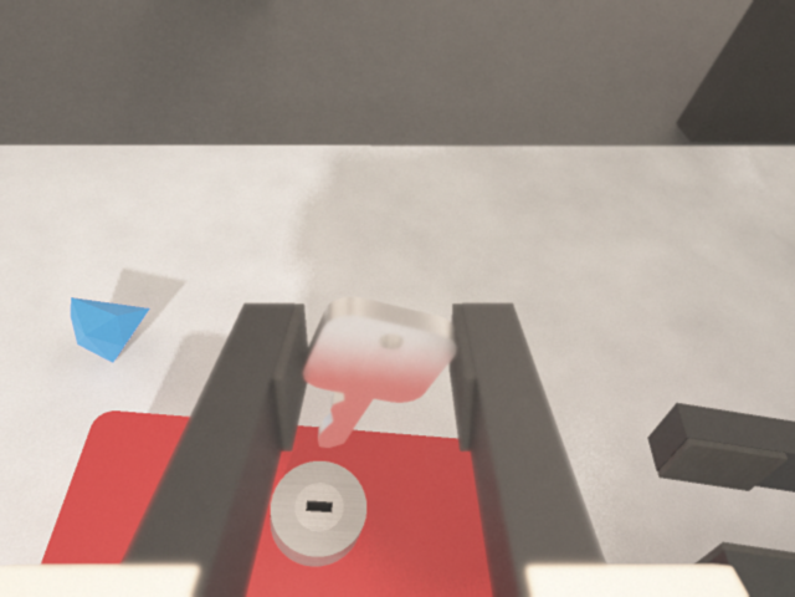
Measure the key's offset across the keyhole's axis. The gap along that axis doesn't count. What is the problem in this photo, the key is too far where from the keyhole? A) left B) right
A

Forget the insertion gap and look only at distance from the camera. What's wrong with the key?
Too close to the camera.

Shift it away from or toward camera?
Away

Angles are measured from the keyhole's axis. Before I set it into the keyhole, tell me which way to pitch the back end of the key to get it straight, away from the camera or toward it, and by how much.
Toward the camera by 2°

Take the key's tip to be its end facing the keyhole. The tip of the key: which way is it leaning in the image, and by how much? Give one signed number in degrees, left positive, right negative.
10°

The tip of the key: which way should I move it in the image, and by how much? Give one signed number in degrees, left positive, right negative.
-10°

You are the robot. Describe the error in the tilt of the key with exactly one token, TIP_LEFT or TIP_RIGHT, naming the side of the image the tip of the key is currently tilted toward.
TIP_LEFT
